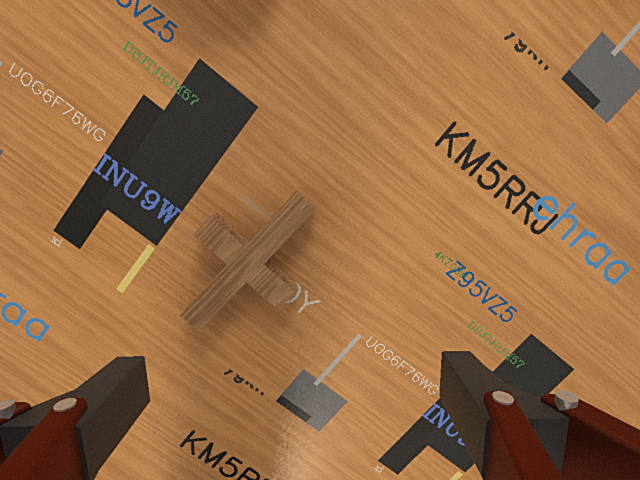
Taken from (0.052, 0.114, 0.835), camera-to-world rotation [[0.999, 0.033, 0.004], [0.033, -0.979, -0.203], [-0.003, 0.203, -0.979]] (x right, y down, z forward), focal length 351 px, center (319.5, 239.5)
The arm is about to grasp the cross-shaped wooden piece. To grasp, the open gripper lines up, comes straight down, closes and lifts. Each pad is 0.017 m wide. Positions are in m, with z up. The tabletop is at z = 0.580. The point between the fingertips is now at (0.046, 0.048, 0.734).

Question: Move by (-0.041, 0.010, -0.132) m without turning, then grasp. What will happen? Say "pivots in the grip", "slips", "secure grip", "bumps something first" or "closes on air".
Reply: closes on air
